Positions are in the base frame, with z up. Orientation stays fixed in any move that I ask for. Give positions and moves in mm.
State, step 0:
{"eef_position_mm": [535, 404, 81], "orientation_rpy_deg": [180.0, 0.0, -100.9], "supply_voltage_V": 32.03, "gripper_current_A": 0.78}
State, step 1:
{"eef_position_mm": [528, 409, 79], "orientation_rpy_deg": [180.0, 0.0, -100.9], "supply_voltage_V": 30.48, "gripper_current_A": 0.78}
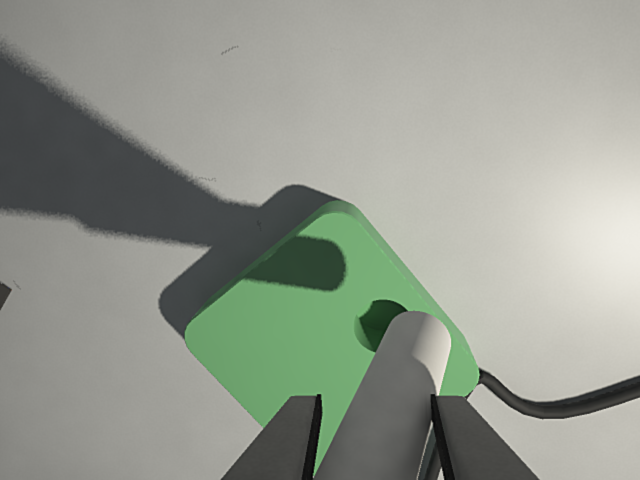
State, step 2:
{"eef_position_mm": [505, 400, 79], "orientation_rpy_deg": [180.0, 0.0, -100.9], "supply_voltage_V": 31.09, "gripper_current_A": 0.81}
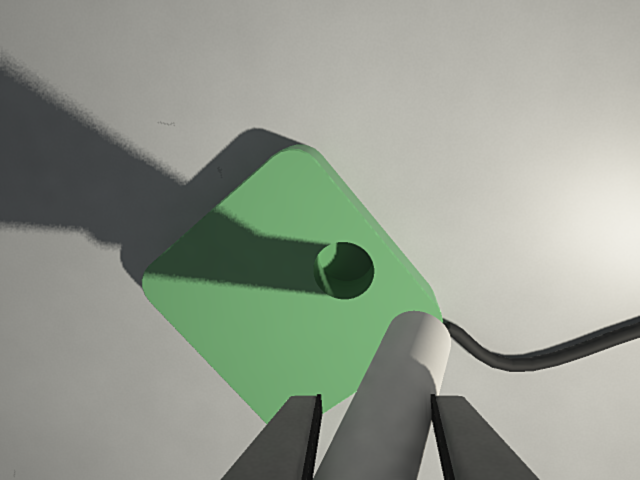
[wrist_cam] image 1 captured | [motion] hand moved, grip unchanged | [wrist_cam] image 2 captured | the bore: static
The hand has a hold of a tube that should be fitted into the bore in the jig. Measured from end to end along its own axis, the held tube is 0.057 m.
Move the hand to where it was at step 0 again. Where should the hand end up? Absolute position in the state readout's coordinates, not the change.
[535, 404, 81]
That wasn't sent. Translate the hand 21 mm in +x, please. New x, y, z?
[526, 400, 79]
